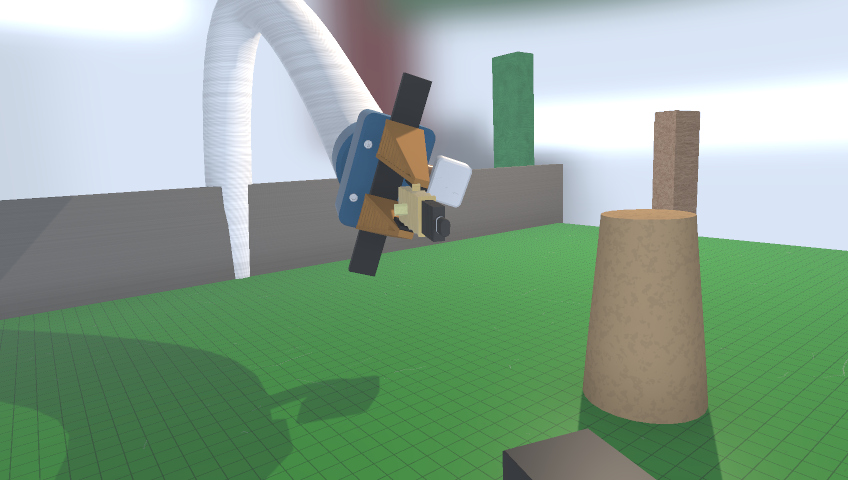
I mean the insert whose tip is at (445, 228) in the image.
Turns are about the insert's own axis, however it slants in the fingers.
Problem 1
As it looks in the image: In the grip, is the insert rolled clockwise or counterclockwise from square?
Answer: Counterclockwise
